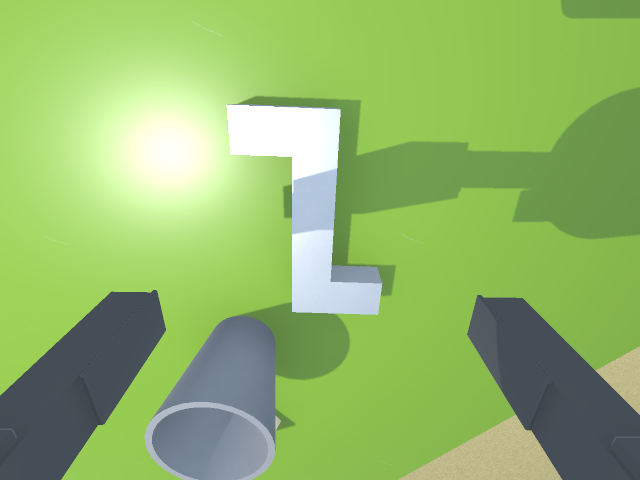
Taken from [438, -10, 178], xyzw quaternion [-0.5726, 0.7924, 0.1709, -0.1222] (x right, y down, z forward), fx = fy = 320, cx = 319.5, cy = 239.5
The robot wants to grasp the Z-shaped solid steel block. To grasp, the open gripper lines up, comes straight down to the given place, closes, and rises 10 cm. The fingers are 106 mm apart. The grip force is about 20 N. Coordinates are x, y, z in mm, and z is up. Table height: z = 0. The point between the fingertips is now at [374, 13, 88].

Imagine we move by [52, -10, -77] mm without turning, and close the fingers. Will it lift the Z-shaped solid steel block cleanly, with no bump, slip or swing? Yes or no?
No
